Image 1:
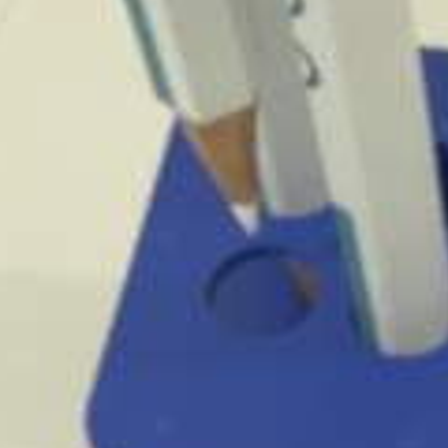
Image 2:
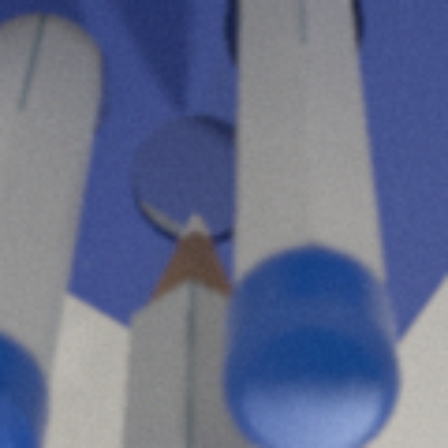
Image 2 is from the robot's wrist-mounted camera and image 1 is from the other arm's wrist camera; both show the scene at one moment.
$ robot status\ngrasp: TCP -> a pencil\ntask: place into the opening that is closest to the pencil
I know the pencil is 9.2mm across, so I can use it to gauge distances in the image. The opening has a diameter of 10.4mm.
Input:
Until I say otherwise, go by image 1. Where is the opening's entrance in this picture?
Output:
(262,290)
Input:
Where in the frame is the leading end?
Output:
(252,229)
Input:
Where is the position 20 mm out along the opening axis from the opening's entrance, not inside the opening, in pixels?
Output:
(225,160)
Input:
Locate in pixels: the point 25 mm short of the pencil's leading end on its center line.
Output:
(201,49)
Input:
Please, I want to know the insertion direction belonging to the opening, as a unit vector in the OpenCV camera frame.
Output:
[0.08, 0.47, 0.88]
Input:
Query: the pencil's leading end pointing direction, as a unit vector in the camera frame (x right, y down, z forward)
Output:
[0.08, 0.46, 0.89]
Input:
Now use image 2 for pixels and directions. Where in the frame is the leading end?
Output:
(196,221)
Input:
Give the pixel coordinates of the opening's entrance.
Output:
(197,182)
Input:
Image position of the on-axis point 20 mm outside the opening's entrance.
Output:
(191,287)
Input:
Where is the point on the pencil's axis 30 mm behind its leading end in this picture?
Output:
(192,406)
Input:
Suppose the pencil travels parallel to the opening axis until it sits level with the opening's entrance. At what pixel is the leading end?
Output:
(198,173)
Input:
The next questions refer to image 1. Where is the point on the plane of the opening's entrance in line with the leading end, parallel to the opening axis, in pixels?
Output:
(269,289)
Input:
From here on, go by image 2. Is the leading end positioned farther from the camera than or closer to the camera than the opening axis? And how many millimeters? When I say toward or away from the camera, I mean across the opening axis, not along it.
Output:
Closer, 1 mm
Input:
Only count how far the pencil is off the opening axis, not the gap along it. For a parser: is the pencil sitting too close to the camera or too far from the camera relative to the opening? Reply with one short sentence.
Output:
It is too close to the camera.
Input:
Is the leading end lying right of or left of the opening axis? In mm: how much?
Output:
0 mm
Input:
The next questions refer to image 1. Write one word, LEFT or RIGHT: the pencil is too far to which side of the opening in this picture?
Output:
RIGHT
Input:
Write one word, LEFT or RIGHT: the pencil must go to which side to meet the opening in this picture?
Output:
LEFT
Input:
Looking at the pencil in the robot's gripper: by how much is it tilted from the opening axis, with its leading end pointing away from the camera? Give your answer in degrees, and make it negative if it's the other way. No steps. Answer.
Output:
1
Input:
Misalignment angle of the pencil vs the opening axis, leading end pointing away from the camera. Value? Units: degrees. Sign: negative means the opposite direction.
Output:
1
